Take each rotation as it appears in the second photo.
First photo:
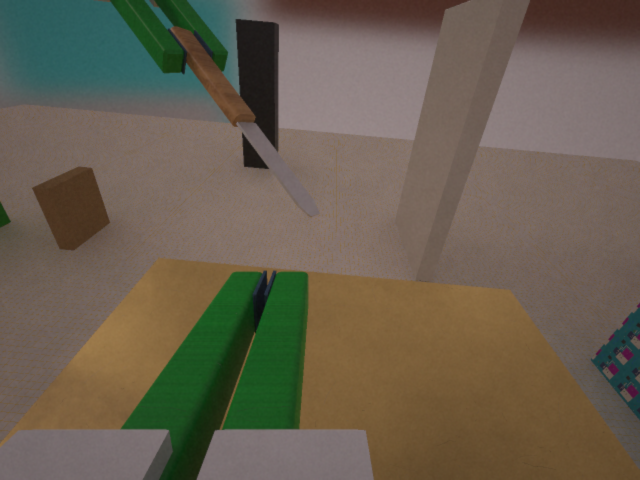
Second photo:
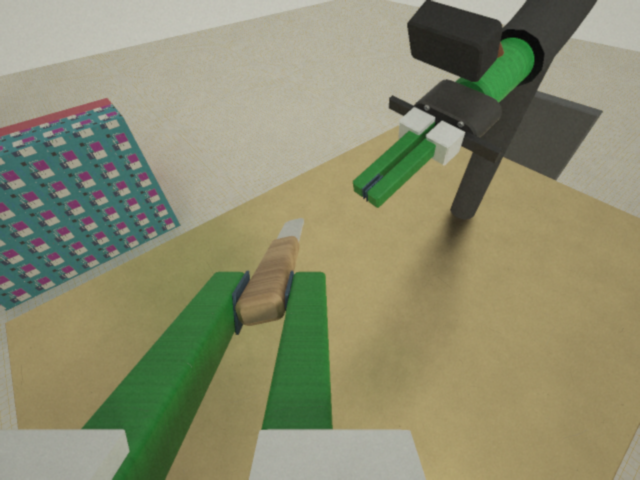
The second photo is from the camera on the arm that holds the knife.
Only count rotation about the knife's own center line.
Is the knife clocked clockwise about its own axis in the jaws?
No
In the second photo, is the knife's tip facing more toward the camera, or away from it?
Away
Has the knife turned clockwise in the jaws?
No
